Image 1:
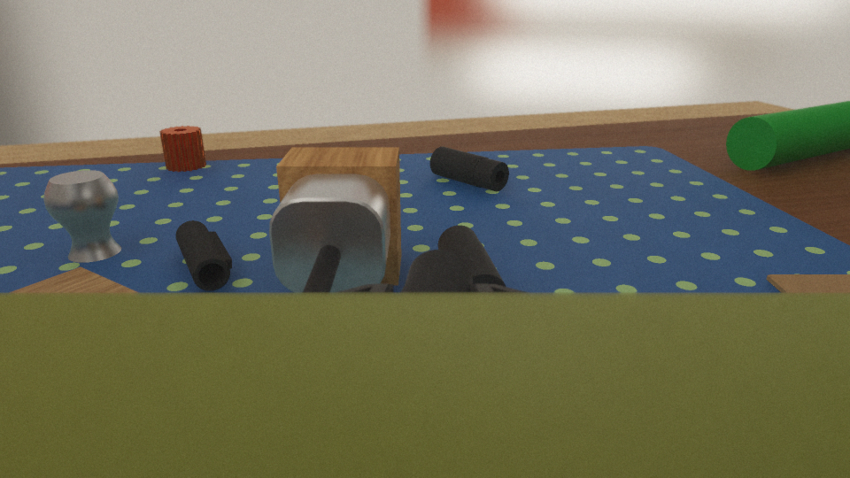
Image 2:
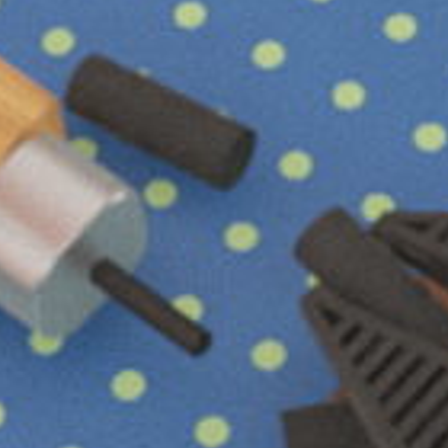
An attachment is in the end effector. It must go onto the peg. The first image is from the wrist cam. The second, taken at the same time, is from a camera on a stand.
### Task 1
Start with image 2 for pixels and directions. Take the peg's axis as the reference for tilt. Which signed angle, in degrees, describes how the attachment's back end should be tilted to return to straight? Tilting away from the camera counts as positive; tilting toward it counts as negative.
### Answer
-3°
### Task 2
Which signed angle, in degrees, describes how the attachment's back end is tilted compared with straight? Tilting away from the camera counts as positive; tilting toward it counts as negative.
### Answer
+3°
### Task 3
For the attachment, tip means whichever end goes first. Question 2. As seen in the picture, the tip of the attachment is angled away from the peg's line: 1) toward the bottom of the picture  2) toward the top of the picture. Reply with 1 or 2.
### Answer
2
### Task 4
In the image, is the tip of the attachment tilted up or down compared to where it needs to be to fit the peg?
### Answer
up
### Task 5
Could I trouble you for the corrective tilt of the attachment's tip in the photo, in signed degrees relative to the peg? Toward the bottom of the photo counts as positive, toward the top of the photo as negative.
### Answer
+9°
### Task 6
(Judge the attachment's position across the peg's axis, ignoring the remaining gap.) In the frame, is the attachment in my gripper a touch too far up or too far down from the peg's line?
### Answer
up
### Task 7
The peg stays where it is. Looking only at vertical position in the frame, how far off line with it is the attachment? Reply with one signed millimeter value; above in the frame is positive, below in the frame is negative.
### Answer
+32.6 mm
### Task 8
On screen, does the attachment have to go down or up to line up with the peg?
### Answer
Down
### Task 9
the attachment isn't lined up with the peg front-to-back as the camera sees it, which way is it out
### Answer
back, away from the camera
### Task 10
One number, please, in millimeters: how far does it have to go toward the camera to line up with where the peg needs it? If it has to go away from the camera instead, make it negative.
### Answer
+1.9 mm
